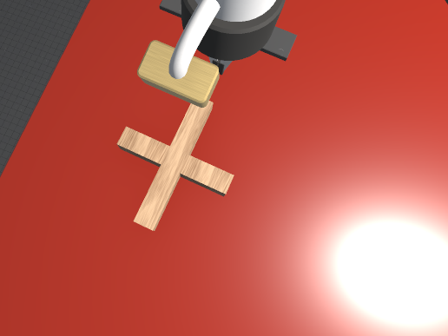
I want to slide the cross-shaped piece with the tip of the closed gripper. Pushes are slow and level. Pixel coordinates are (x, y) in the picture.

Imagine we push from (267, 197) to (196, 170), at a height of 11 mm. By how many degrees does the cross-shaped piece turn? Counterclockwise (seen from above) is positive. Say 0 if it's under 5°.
0
